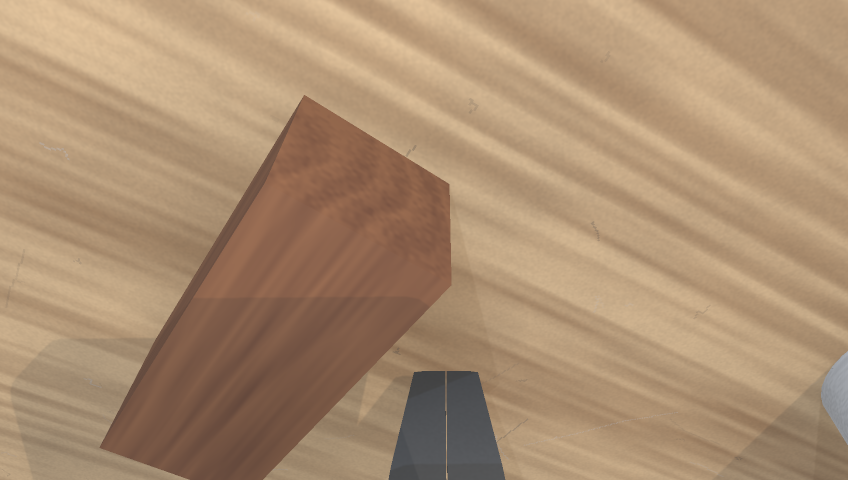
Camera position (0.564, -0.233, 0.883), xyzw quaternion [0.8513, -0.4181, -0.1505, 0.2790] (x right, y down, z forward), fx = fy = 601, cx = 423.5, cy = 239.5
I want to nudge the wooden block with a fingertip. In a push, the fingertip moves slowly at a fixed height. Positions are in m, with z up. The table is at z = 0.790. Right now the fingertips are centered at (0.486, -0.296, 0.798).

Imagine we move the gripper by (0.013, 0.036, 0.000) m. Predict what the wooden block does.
It slides, and turns counterclockwise by about 30° (seen from above).
